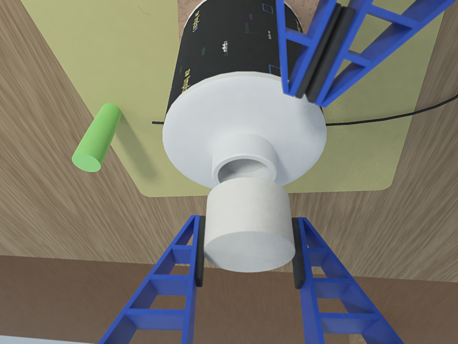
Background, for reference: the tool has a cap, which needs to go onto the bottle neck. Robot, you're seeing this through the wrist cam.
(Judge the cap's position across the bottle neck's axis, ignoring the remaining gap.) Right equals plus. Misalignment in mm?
1.2 mm
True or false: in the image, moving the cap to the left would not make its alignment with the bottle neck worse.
True
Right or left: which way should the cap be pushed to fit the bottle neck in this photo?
It should be pushed to the left.
